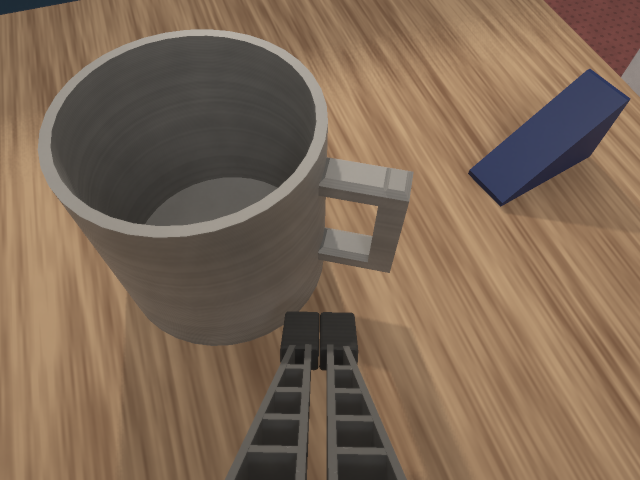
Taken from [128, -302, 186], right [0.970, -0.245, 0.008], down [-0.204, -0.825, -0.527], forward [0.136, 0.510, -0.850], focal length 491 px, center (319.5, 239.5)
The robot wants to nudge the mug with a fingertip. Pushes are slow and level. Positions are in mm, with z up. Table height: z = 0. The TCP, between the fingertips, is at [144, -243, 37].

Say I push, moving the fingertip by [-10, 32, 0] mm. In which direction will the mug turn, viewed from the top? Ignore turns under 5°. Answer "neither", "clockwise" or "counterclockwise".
neither
